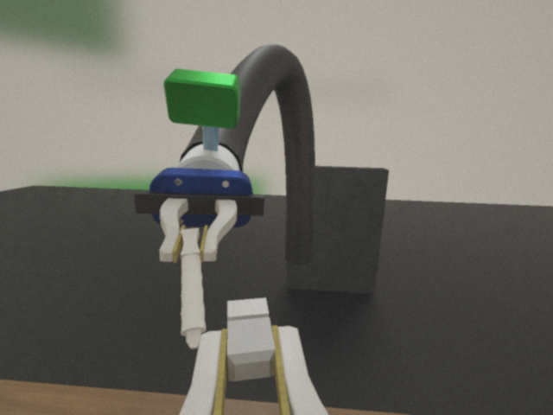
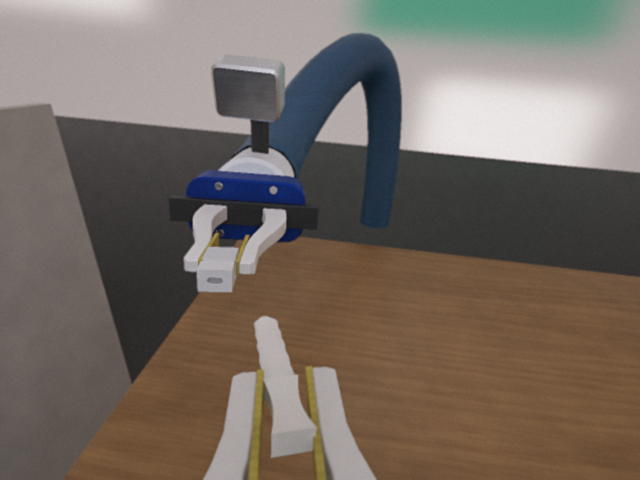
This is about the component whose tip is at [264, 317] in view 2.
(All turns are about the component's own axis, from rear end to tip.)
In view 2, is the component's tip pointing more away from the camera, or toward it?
away

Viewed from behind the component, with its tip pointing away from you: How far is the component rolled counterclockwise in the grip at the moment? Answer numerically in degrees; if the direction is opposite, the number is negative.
-2.4
